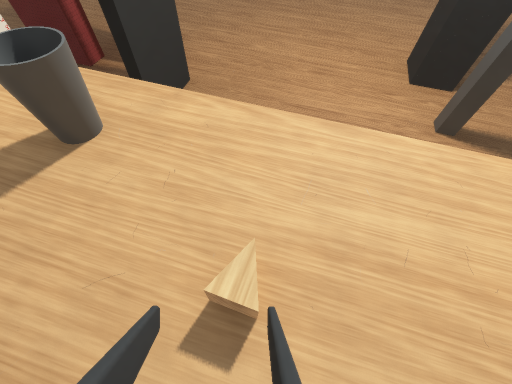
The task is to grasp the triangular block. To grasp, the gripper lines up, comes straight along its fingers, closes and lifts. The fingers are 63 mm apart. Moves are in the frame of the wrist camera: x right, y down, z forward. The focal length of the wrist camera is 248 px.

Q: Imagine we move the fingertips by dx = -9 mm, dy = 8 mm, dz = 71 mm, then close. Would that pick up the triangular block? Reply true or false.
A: false
